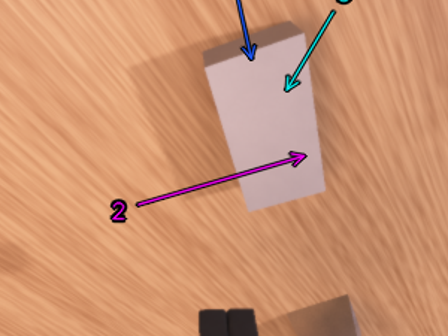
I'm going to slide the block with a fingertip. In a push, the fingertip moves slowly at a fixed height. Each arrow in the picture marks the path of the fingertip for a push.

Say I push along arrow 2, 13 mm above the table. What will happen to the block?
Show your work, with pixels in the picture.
The push goes from (138, 204) to (304, 156).
In the picture, it goes mostly right.
The center of mass is at (267, 125).
The push's line passes below the center of mass.
Pushing right, below the center of mass, turns it counterclockwise.
Answer: It slides, and turns counterclockwise by about 55° (seen from above).
